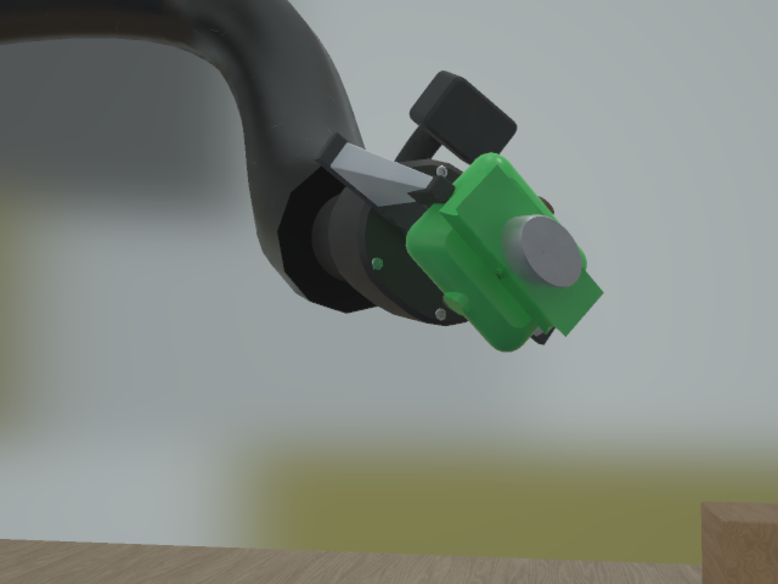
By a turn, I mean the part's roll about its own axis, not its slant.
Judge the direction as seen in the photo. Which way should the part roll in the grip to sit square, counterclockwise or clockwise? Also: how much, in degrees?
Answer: 10 degrees counterclockwise
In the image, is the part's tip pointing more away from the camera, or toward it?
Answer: Toward
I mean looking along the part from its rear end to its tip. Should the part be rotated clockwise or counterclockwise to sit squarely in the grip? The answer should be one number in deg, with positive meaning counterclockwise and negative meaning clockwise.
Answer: -10
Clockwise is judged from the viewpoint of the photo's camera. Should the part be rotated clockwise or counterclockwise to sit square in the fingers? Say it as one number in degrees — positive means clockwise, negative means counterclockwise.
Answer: -10
